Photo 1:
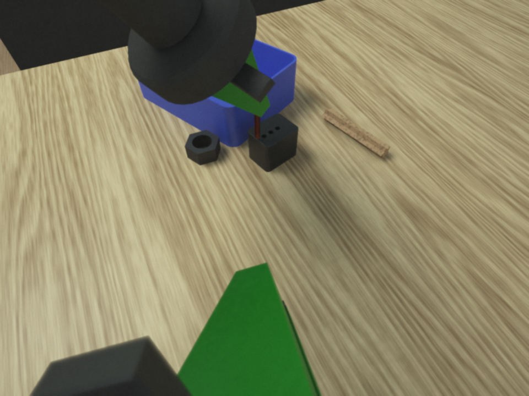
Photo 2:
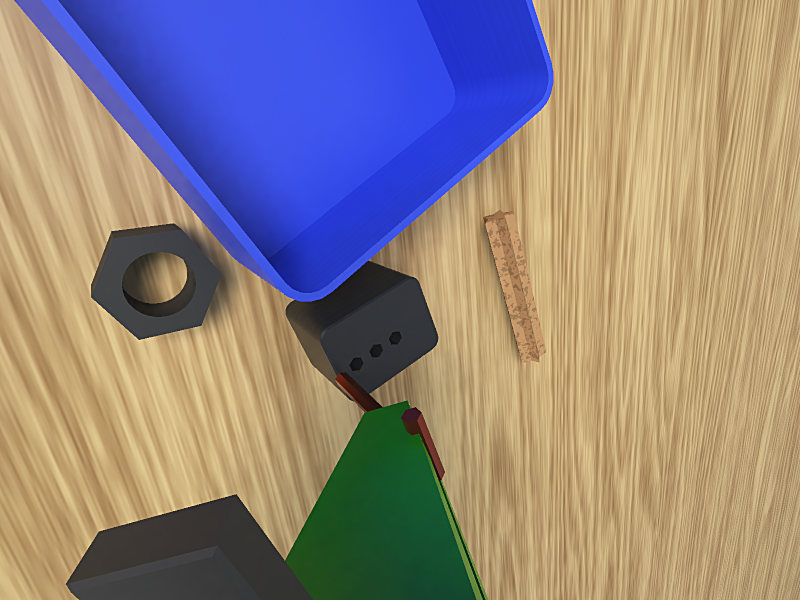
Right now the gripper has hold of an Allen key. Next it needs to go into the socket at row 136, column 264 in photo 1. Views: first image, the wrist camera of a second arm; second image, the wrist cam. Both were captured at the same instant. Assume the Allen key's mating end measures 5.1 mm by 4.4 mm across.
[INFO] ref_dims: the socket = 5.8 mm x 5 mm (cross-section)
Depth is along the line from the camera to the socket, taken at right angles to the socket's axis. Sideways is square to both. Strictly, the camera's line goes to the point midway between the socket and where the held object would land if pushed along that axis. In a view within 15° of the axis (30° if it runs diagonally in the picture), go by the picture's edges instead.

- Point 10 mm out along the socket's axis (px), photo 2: x=369, y=374
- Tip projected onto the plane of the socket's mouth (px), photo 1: x=257, y=139
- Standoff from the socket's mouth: 3.0 mm
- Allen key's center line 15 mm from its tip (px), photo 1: x=257, y=125
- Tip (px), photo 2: x=341, y=378
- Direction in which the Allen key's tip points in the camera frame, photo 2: [-0.52, -0.29, 0.80]
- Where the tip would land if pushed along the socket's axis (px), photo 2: x=337, y=374
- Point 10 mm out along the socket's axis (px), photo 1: x=264, y=128
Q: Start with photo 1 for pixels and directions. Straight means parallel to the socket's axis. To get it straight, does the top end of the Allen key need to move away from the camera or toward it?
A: Away
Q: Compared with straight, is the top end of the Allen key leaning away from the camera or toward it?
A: Toward
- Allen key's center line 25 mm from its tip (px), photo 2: x=376, y=412
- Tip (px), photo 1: x=257, y=137
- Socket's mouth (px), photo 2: x=356, y=364
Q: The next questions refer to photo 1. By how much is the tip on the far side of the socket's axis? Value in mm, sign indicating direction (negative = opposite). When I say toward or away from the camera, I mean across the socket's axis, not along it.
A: -4.4
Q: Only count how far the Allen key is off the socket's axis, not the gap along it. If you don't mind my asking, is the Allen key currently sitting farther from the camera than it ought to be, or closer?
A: closer
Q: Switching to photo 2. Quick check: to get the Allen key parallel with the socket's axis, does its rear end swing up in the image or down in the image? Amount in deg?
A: 2° up
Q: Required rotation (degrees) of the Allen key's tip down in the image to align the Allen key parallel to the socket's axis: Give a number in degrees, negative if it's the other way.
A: 2
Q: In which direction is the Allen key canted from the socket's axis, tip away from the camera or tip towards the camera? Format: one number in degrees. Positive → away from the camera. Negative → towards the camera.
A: -2
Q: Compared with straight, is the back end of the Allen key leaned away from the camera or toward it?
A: Away from the camera
